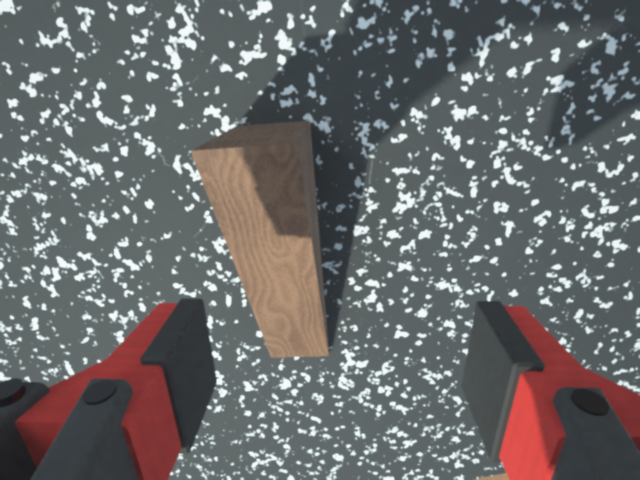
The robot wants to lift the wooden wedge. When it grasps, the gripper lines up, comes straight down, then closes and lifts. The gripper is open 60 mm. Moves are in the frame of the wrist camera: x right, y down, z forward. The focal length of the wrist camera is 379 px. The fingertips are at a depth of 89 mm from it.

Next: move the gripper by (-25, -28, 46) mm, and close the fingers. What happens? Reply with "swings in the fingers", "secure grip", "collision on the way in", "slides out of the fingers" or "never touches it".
secure grip
